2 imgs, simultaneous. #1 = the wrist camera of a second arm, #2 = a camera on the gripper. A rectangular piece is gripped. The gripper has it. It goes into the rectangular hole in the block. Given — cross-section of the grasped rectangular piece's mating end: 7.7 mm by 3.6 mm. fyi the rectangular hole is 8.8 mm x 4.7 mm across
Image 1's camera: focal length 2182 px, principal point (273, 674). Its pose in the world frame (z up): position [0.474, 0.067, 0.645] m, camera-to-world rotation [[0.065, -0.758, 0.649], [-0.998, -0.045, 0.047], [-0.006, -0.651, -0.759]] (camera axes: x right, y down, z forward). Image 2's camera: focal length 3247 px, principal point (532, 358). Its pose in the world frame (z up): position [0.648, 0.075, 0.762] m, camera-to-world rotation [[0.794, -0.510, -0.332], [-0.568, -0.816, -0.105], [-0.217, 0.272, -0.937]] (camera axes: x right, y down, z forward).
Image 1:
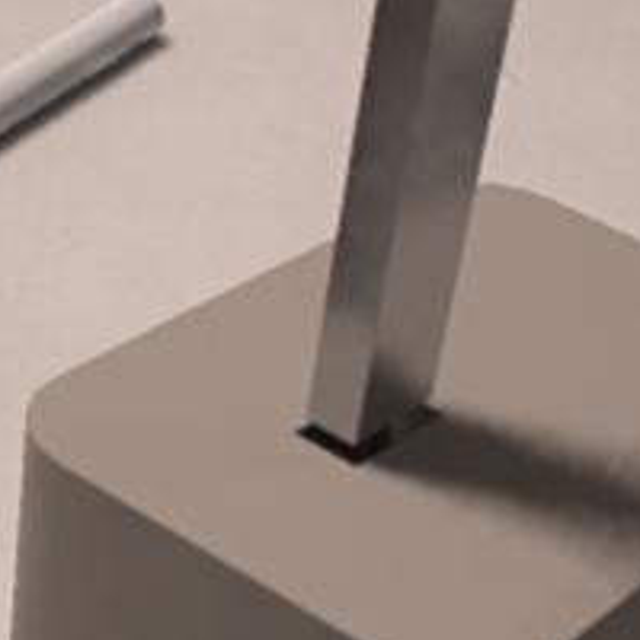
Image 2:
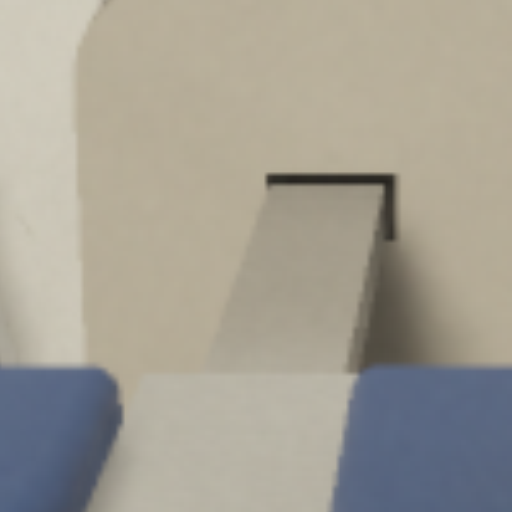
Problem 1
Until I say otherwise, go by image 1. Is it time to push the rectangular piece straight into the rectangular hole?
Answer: Yes. It's lined up and straight, so guide it straight in.
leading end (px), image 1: (369, 407)
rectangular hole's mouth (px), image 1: (369, 422)
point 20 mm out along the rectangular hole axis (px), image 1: (429, 110)
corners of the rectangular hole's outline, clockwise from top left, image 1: (292, 432), (381, 380), (443, 413), (356, 467)
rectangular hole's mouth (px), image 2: (332, 206)
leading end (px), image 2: (327, 210)
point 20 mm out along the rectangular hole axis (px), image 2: (313, 282)
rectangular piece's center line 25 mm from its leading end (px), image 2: (300, 309)
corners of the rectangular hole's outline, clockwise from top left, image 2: (266, 173), (397, 173), (397, 240), (267, 240)
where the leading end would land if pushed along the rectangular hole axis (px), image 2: (328, 206)
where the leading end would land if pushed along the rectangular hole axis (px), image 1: (366, 424)
